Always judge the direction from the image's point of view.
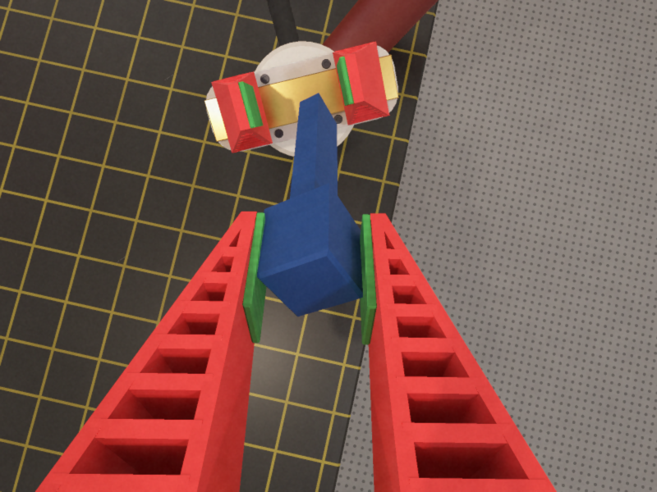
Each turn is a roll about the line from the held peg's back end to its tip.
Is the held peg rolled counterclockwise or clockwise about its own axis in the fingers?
Counterclockwise
